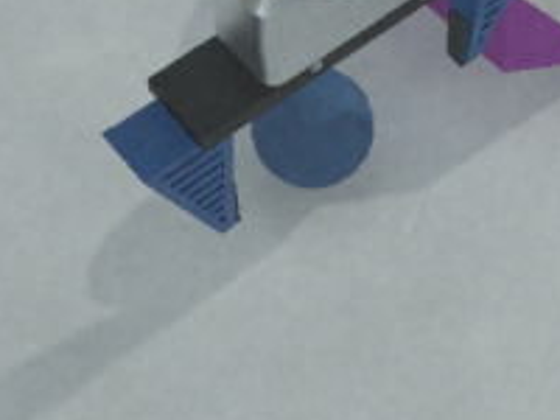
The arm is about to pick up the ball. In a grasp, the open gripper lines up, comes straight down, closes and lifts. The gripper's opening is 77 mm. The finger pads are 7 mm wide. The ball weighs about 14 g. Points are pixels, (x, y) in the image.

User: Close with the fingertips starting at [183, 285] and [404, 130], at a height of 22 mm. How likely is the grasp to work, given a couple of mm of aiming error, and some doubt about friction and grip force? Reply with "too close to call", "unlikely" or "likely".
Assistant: unlikely
